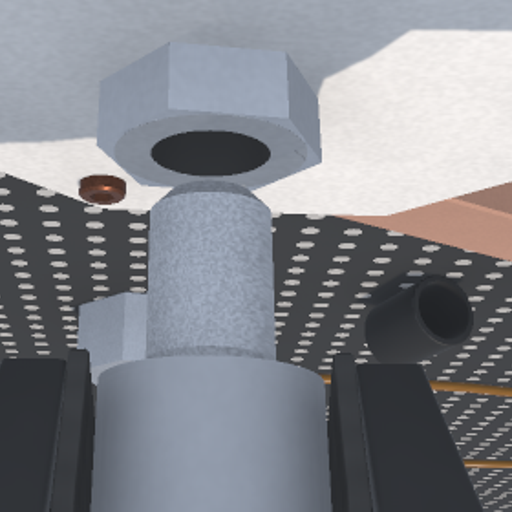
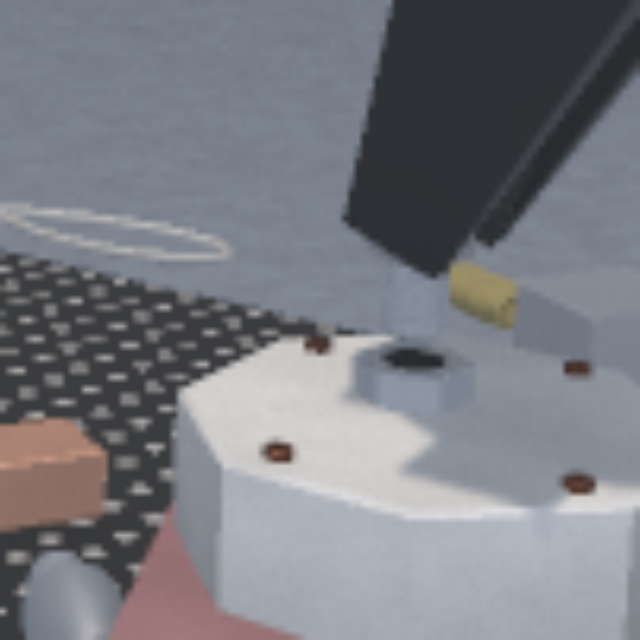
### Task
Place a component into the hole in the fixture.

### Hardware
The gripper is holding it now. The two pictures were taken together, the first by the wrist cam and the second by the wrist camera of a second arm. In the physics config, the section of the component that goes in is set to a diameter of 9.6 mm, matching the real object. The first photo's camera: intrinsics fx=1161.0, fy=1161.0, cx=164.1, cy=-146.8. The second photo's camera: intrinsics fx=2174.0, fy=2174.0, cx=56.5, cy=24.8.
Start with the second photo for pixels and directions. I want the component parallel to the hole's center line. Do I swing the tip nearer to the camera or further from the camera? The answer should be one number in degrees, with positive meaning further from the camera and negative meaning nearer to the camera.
0
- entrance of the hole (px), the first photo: [210, 154]
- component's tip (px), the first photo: [210, 196]
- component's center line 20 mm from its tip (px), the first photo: [210, 475]
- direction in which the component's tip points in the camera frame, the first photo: [0.02, -0.80, 0.60]
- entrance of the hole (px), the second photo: [413, 359]
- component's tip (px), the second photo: [414, 337]
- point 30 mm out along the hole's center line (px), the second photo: [423, 170]
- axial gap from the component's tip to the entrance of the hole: 0.0035 m
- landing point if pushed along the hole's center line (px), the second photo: [413, 359]
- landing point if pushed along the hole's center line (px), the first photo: [210, 154]
